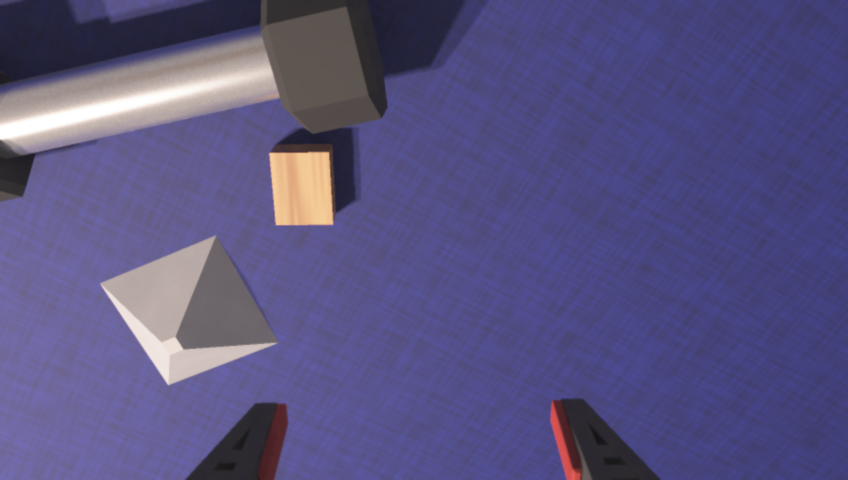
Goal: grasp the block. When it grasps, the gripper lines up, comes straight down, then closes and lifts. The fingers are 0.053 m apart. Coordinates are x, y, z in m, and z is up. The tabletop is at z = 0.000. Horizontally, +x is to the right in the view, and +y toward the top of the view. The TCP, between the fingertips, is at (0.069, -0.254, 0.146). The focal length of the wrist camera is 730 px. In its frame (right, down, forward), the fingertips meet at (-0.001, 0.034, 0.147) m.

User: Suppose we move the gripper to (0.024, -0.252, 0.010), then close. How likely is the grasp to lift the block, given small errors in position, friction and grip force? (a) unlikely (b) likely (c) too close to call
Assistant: c

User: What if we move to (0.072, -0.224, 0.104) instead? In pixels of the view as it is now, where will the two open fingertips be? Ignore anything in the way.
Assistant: (319, 202) and (542, 199)

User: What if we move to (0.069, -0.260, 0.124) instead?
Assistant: (304, 377) and (533, 374)
